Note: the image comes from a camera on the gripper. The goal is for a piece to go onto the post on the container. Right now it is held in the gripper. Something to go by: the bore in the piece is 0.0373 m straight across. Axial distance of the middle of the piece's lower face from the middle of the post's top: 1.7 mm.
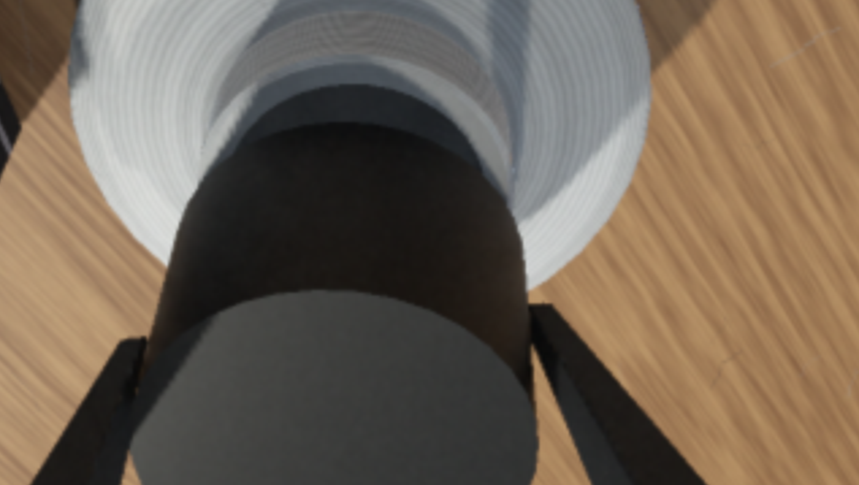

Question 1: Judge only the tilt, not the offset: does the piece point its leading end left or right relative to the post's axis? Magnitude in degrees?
0.7 degrees right
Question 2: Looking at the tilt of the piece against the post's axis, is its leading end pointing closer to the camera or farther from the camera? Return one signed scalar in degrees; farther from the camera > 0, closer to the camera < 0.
-0.2
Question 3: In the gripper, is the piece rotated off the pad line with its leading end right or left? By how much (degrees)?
6.3 degrees right
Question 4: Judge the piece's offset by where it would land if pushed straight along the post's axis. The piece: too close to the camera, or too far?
Too far
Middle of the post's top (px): (356, 197)
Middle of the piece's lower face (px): (350, 270)
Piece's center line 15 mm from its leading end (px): (343, 355)
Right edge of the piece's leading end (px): (523, 283)
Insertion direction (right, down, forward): [-0.02, -0.59, 0.81]
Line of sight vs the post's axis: 34.0 degrees
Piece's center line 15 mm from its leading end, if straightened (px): (344, 355)
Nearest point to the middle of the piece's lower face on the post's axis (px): (355, 206)
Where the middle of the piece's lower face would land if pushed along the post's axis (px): (351, 261)
